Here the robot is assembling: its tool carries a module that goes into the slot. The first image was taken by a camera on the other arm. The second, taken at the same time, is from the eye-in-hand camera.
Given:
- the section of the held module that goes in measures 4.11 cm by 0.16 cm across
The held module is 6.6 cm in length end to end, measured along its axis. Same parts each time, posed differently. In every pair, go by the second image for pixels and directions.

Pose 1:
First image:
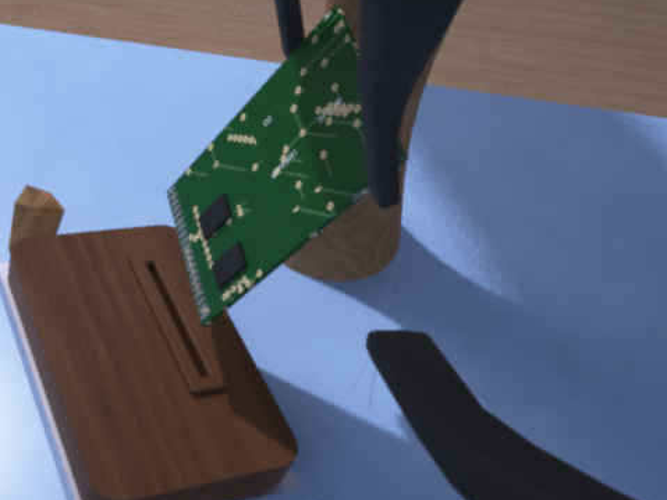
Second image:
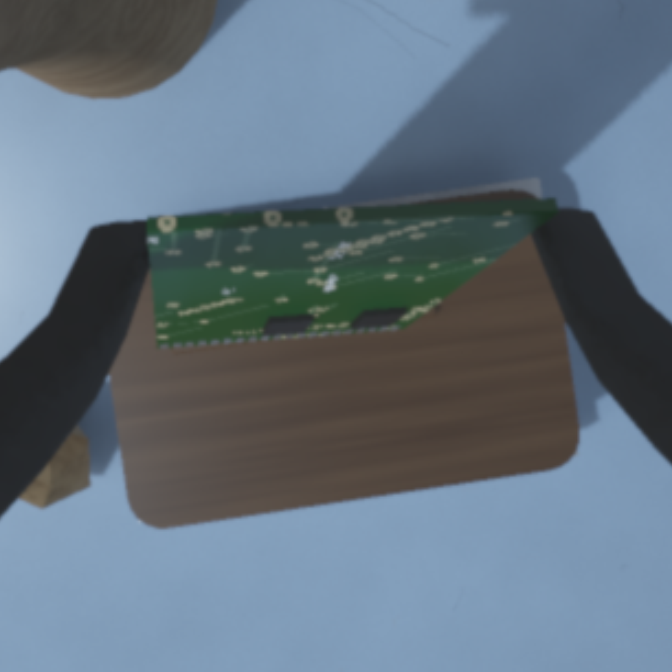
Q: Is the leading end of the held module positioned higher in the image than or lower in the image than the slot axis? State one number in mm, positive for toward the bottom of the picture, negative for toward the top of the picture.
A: 2.1
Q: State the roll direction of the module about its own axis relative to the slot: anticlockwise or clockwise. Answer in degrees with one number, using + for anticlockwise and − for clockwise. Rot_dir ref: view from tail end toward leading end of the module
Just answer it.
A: -4
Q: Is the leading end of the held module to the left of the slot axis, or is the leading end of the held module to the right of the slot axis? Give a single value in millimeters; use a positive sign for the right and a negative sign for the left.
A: -1.9
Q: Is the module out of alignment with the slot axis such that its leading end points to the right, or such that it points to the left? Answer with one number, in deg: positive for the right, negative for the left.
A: -10
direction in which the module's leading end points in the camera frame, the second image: [-0.21, 0.32, 0.93]

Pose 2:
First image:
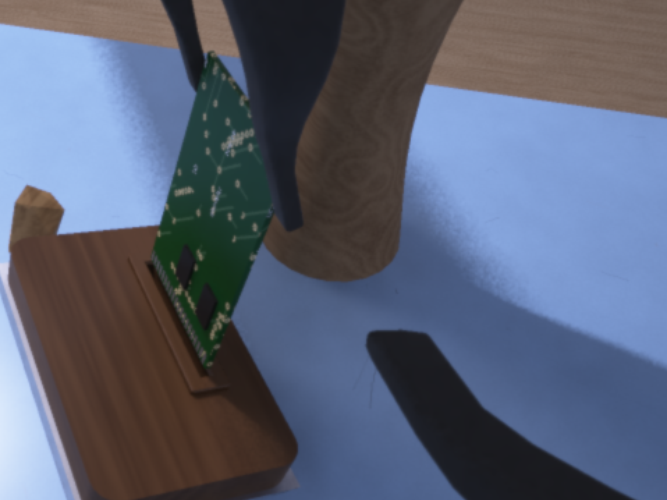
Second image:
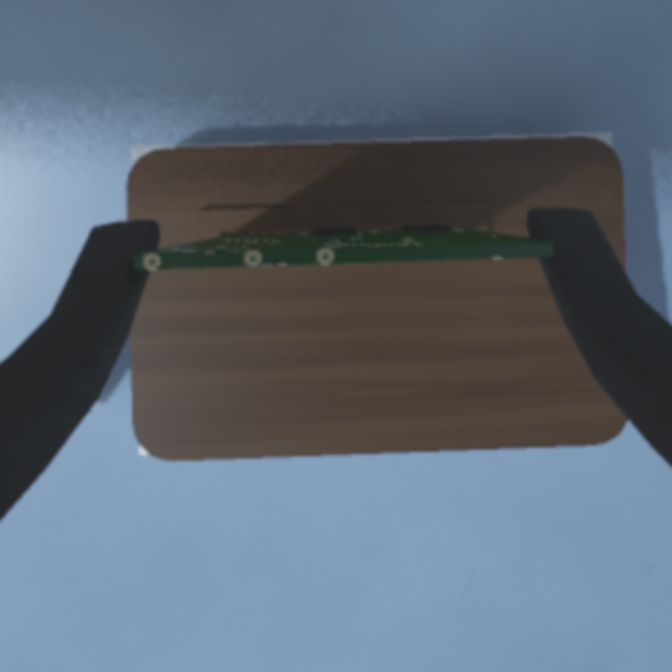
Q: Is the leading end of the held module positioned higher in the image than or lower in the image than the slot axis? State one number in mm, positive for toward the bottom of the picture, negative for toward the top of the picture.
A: 0.0
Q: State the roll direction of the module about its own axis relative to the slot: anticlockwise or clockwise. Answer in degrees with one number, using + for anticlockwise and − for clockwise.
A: 0
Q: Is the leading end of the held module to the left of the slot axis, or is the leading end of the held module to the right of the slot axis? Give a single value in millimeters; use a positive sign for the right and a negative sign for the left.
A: 0.0
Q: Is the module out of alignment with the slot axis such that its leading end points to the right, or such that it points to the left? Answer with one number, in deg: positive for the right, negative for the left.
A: 0
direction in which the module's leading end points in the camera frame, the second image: [-0.03, 0.01, 1.00]

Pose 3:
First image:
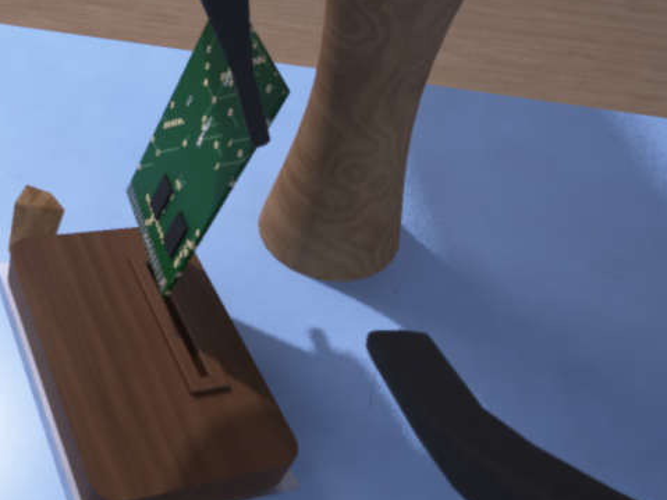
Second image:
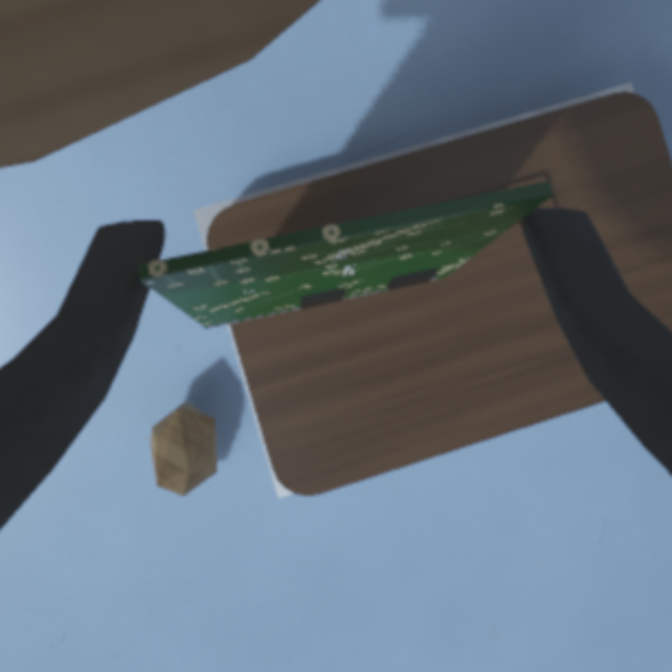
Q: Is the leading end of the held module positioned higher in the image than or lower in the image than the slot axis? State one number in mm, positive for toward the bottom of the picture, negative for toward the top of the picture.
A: 9.5
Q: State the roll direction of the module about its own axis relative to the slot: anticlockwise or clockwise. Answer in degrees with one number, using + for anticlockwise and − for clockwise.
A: -5
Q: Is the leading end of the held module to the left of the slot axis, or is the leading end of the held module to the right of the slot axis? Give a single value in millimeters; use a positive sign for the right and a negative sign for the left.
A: -18.2
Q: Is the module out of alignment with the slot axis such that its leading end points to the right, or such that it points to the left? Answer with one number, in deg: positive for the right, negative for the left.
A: 0
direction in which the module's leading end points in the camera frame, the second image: [-0.08, 0.21, 0.97]

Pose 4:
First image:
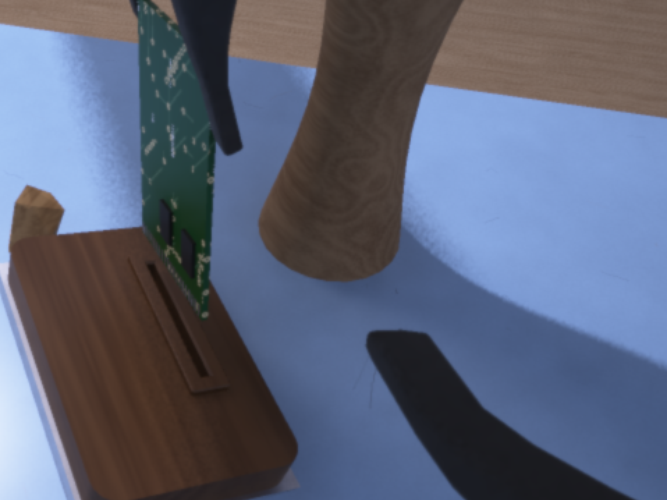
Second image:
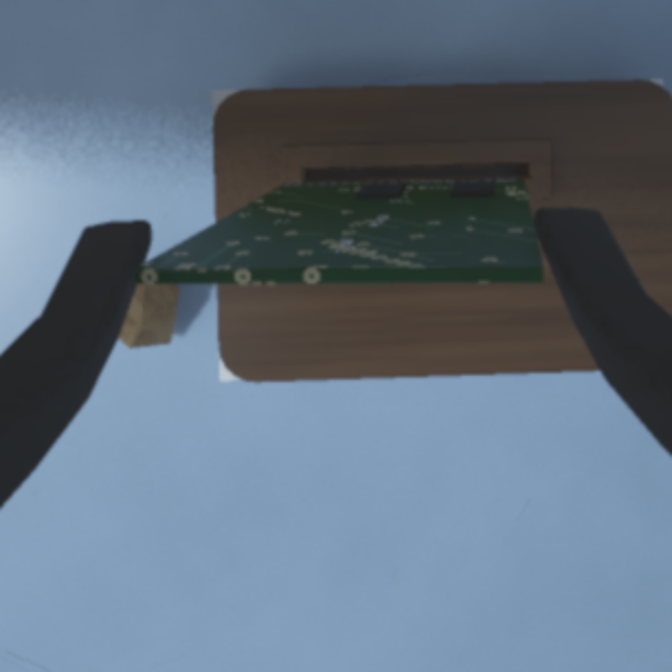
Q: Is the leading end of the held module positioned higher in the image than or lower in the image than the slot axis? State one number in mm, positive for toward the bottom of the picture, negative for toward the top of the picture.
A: 3.0
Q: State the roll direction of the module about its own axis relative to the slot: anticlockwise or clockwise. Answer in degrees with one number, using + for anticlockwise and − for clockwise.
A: 0
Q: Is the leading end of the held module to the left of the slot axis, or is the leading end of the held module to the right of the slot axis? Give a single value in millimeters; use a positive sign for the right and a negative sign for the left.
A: -3.8
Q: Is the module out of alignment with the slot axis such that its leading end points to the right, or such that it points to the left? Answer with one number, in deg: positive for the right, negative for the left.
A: 10
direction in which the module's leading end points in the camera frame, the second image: [0.15, -0.15, 0.98]

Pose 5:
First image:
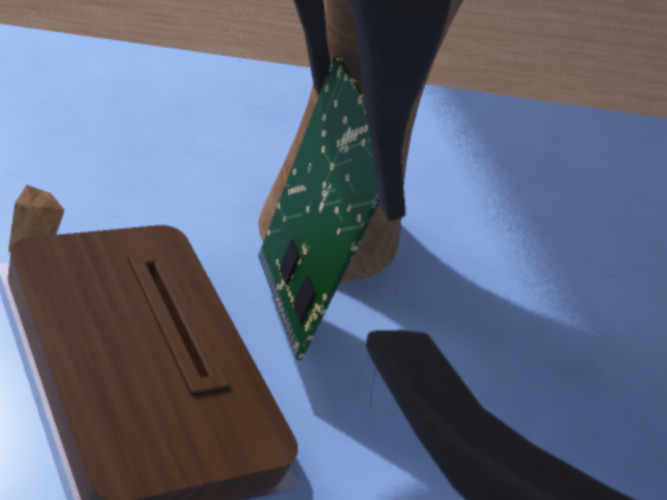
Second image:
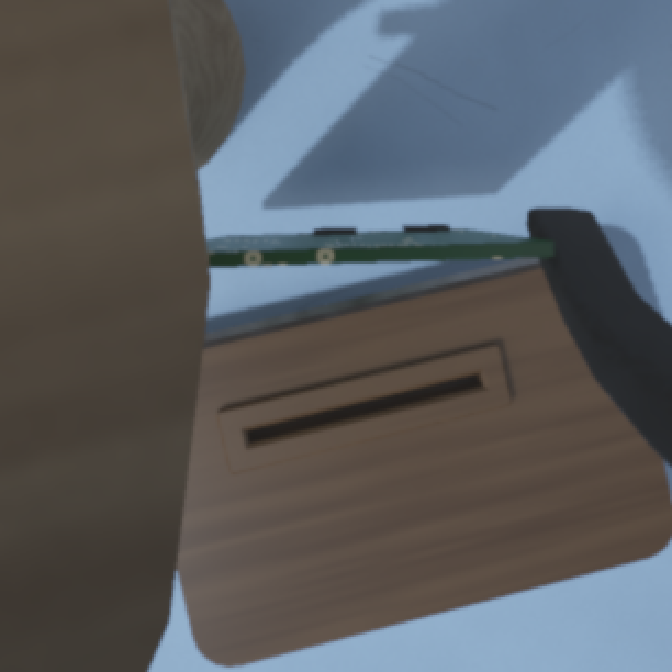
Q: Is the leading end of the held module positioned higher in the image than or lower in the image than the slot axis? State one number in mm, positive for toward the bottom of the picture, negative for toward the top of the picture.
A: -29.9
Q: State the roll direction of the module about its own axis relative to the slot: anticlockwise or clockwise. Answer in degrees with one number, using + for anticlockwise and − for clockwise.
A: -11
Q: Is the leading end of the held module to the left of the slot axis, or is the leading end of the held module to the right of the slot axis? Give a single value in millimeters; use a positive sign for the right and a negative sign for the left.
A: -3.8
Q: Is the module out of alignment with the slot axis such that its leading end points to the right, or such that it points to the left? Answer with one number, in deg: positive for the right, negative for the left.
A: 2
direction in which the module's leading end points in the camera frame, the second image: [-0.03, 0.01, 1.00]
